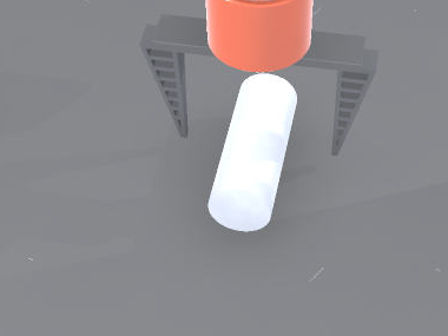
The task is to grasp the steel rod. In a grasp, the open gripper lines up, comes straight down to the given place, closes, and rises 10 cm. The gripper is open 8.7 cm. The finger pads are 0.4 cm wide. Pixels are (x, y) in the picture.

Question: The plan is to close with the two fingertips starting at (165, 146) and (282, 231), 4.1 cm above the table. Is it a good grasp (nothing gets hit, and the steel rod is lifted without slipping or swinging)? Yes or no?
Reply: No
